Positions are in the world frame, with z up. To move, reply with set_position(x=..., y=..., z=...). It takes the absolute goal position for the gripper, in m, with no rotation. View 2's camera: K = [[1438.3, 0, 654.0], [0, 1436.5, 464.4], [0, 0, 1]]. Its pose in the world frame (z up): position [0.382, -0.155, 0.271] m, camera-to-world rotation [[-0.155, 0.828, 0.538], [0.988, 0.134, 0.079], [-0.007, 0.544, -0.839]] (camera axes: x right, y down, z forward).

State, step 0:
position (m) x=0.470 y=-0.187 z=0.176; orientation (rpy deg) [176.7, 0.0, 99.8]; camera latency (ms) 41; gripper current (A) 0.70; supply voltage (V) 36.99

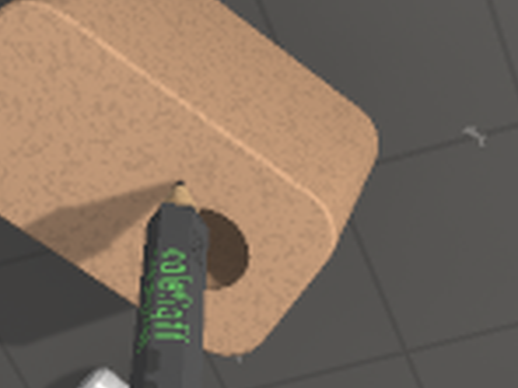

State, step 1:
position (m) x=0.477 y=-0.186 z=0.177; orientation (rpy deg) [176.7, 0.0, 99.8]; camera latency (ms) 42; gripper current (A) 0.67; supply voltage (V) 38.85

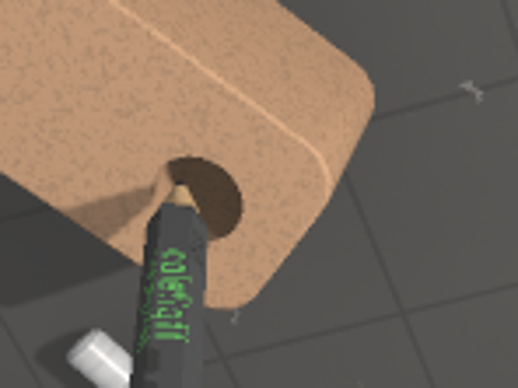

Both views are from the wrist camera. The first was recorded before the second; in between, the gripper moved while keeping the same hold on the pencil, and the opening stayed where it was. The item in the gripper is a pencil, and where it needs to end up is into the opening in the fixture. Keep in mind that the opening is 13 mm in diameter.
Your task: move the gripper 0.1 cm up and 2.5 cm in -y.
set_position(x=0.477, y=-0.211, z=0.178)
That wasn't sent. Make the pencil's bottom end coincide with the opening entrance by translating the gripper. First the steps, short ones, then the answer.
Now at x=0.477 y=-0.186 z=0.177
Move by x=0.003 y=0.002 z=-0.001
x: 0.477 + 0.003 = 0.480
y: -0.186 + 0.002 = -0.184
z: 0.177 - 0.001 = 0.176
Answer: set_position(x=0.480, y=-0.184, z=0.176)
